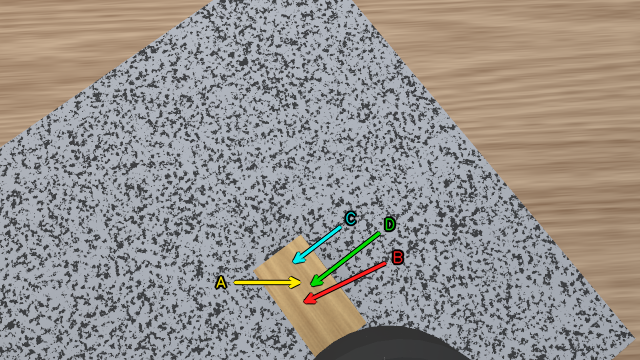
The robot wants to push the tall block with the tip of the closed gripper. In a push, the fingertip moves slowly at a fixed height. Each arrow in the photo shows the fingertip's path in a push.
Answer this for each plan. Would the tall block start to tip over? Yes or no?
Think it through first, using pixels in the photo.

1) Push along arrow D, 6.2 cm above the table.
Center of mass: (311, 287)
Path: (378, 233) to (312, 284)
The push is 6.2 cm up, and the edge of the base is 1.3 cm past the center of mass.
Tipping takes table friction over about 0.2, and most tables have more.
Answer: Yes
